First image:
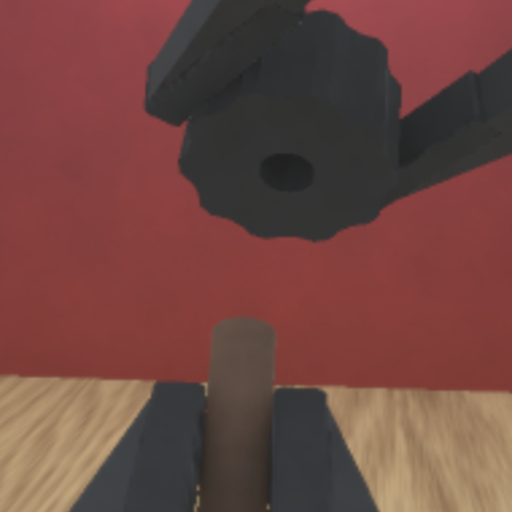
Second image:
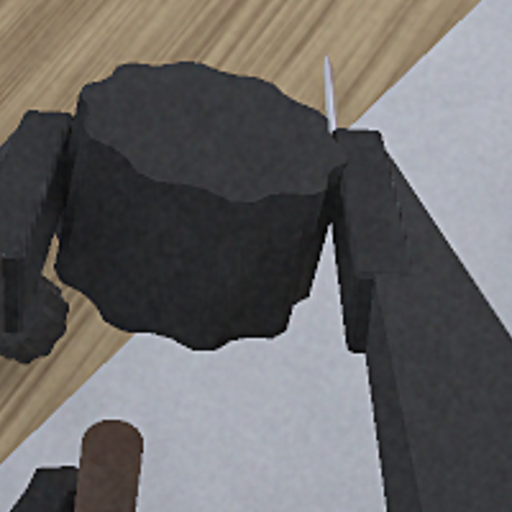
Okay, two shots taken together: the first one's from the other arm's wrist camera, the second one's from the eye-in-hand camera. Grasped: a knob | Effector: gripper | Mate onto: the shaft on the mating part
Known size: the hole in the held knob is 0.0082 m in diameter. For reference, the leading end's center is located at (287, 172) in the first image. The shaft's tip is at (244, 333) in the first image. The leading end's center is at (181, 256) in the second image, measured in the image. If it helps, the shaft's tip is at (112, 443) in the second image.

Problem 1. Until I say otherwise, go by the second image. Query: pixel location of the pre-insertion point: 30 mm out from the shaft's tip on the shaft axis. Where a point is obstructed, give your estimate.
(135, 240)

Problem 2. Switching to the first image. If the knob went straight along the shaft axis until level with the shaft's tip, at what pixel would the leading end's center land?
(280, 348)

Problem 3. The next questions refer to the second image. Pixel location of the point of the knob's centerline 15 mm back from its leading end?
(207, 147)

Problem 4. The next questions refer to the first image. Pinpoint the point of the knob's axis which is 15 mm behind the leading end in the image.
(296, 101)

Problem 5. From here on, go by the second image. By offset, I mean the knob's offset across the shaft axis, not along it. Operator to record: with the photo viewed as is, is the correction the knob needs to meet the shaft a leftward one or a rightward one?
Leftward

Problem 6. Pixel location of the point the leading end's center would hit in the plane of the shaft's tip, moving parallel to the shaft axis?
(157, 448)

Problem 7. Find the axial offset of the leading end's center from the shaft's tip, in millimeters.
28.5 mm

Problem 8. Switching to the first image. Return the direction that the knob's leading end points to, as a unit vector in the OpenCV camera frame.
[-0.11, 0.74, -0.67]
